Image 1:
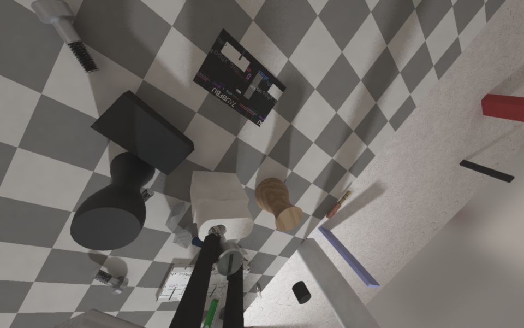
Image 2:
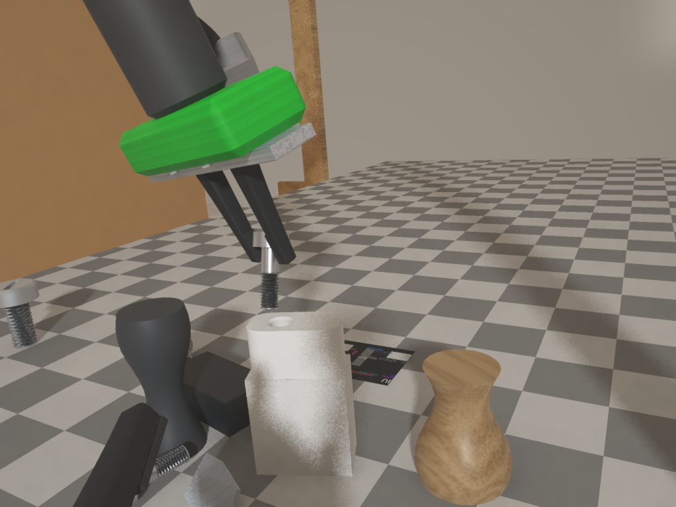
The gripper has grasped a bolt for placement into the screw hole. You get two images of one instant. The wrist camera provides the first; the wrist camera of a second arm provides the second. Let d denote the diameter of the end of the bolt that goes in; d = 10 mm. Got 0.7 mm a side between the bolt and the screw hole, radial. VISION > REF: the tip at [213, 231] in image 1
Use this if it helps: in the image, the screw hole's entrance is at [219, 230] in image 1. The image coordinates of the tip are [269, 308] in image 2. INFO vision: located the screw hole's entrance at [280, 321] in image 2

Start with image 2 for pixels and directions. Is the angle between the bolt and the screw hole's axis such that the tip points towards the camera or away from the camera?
towards
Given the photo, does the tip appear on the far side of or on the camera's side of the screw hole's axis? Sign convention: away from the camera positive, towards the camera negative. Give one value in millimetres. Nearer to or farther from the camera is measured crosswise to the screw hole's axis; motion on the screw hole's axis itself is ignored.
6.7
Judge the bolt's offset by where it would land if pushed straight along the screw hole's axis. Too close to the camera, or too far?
Too far.
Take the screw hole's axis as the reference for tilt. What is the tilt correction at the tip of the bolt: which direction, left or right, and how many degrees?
Right, 7.4°
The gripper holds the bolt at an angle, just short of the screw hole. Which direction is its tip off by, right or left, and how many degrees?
Left, 7.4 degrees
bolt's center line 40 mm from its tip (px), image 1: [230, 262]
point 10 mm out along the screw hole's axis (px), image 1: [221, 239]
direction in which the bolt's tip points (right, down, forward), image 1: [-0.48, -0.19, 0.86]
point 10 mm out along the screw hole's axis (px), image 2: [278, 303]
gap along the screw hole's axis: 5.5 mm
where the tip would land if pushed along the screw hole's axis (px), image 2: [270, 317]
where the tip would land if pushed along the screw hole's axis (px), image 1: [212, 226]
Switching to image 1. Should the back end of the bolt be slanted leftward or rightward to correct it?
It should be slanted leftward.
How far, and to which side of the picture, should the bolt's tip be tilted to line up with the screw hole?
8.2° to the right
